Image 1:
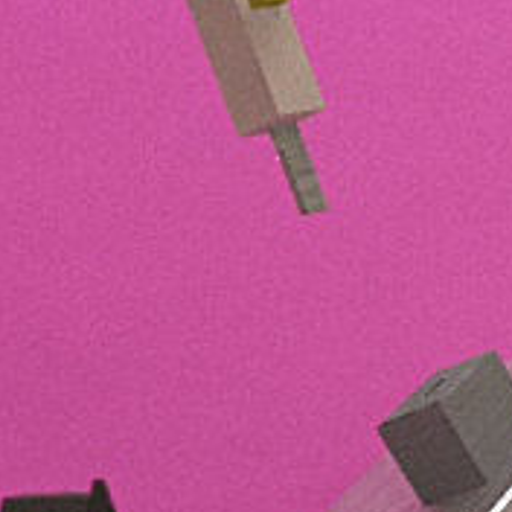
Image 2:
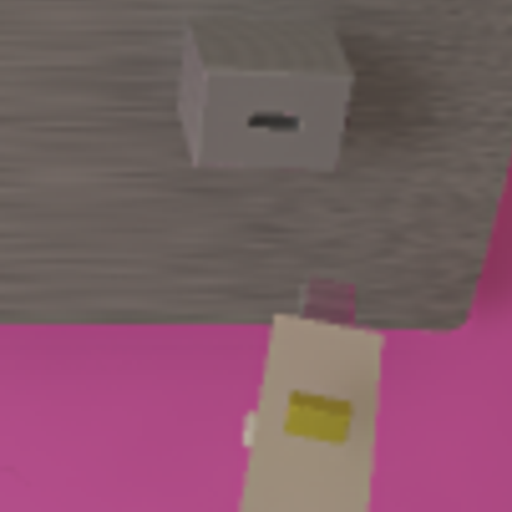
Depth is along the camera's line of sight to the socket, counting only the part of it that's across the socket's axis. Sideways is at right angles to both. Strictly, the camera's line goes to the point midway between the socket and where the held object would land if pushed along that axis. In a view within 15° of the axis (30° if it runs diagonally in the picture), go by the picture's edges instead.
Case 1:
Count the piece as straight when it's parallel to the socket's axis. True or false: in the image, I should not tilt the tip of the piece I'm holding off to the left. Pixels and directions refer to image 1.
True

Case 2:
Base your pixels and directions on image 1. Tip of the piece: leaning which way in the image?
Left

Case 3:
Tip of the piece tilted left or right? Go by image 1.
Left

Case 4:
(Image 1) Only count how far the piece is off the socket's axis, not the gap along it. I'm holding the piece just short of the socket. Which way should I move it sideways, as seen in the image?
Right.

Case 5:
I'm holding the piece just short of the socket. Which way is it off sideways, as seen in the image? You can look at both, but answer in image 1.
Left.

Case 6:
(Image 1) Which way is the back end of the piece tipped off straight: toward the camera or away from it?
The back end is tipped away from the camera.

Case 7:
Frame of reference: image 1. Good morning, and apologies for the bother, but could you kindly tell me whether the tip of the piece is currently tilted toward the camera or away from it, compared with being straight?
Toward
